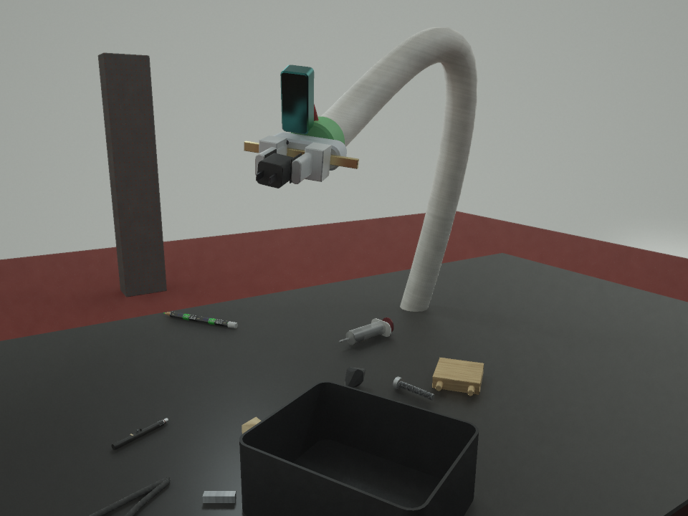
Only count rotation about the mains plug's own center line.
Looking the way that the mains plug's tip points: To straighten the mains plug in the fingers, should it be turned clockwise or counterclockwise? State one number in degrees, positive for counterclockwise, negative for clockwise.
-4
